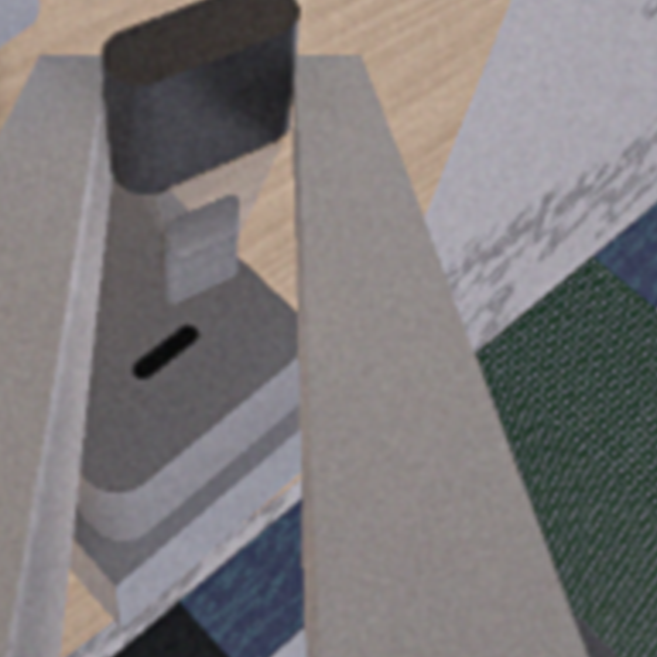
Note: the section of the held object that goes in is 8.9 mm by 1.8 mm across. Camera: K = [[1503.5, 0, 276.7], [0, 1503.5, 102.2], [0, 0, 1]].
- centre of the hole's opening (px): (165, 351)
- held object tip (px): (200, 283)
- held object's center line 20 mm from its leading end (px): (201, 171)
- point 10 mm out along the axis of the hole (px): (163, 311)
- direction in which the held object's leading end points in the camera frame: [-0.04, 0.65, 0.76]
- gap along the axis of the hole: 25.1 mm
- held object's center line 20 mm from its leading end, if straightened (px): (199, 178)
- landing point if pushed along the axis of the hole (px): (201, 390)
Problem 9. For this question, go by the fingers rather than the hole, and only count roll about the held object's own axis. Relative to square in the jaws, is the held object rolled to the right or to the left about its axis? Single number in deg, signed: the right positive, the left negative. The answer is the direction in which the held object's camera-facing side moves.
30
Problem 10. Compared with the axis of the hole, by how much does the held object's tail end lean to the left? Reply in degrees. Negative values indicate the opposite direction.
-1
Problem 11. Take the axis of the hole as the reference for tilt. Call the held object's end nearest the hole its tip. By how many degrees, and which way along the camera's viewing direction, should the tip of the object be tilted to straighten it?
2° away from the camera
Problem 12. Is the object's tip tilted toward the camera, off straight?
Yes.
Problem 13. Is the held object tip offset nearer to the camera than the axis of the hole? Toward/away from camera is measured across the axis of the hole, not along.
yes
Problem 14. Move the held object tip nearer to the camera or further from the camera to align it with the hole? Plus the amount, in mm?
5.5 mm further
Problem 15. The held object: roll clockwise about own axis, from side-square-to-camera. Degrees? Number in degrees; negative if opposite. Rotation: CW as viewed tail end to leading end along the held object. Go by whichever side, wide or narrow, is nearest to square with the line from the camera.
-29
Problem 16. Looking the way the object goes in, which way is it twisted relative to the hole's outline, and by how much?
Clockwise, 13°
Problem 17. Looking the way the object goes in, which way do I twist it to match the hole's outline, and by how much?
Counterclockwise, 13°
